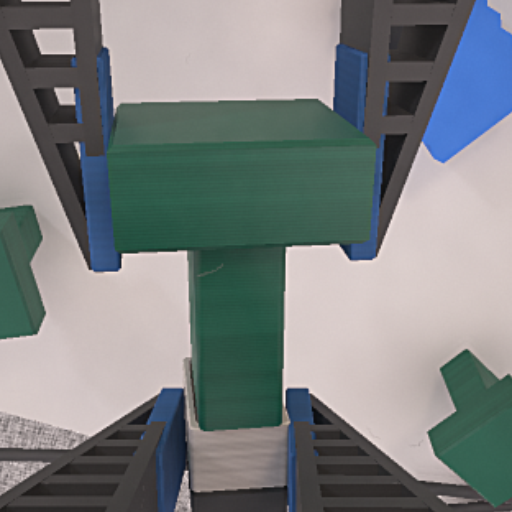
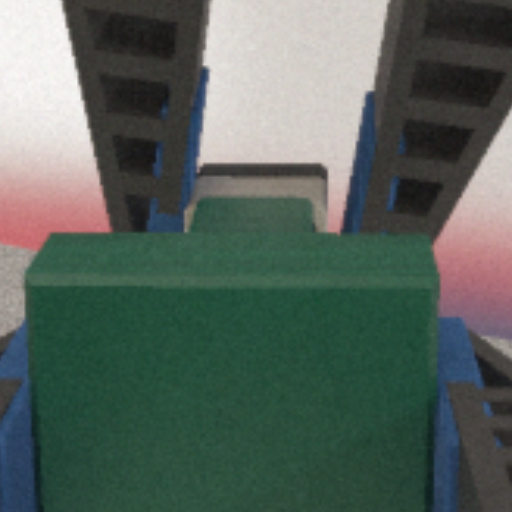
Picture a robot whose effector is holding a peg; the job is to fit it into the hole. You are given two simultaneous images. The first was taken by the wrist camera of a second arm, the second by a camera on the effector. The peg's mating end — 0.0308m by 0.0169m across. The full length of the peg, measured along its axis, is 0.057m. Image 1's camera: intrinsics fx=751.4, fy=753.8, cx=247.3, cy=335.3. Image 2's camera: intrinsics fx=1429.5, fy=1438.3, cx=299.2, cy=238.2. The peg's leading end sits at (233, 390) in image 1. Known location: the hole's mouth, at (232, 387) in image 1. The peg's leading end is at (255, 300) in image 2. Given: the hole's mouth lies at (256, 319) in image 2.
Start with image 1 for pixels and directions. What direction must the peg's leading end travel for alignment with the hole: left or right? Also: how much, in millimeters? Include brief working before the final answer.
Tip at (233, 390), hole at (232, 387)
Gap along the axis ≈ 1.0 mm
Pushed straight in, it lands at (233, 394)
Its miss has a component of 1.7 px right
Scale that way ≈ 4.56 px/mm
Offset = 1.7 / 4.56 = 0.4 mm
Answer: 0.4 mm left
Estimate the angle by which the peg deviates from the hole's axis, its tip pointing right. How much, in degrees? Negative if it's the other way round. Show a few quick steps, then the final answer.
Tip at (233, 390)
50 mm back along its center line: (231, 158)
If it were straight, that would be at (233, 155)
The difference has a component of 2.1 px left
At about 5.29 px/mm, that's 2.1 / 5.29 = 0.4 mm
Its tail end leans asin(0.4 / 50) = 0° that way
Answer: 0
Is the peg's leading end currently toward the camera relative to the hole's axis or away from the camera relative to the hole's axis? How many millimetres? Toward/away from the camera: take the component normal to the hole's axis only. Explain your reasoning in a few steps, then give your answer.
Image 1: tip at (233, 390), hole at (232, 387)
Image 2: tip at (255, 300), hole at (256, 319)
Let g be the gap along the axis, d the offset away from image 1's camera, and s the offset to the right in image 1
s ≈ 0.4 mm
In image 1 it looks -0.7 mm out along the axis: 0.89 g + 0.46 d = -0.7
In image 2 it looks -2.8 mm out along the axis: 0.38 g + 0.93 d + 0.04 s = -2.8
Solving: g = 1.0 mm, d = -3.4 mm
Answer: 3.4 mm toward
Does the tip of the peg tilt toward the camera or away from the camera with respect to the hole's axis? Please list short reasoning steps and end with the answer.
Tip at (233, 390)
50 mm back along its center line: (231, 158)
If it were straight, that would be at (233, 155)
The difference has a component of 2.3 px toward the camera
At about 0.94 px/mm, that's 2.3 / 0.94 = 2.4 mm
Its tail end leans asin(2.4 / 50) = 3° that way, so its tip points away from the camera
Answer: Away
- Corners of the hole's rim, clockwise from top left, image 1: (188, 358), (261, 355), (283, 420), (196, 425)
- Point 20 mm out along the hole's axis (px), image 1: (231, 302)
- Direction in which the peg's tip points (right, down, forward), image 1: [0.00, 0.90, 0.44]
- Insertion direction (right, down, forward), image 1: [0.00, 0.92, 0.39]
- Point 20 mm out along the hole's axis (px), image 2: (248, 375)
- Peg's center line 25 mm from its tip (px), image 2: (247, 362)
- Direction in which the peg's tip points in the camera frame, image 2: [0.01, -0.28, 0.96]
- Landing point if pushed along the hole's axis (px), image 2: (255, 297)
